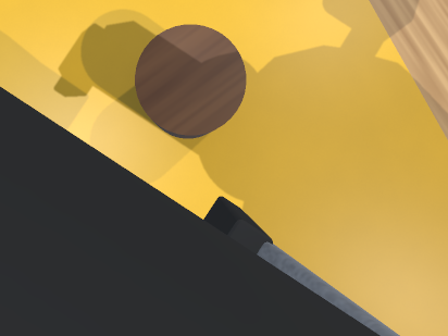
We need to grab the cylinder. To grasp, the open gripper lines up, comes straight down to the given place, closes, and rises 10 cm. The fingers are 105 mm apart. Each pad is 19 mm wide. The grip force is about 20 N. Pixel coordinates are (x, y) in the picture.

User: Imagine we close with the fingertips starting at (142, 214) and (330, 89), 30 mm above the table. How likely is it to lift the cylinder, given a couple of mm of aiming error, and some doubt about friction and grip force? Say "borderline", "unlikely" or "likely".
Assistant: unlikely
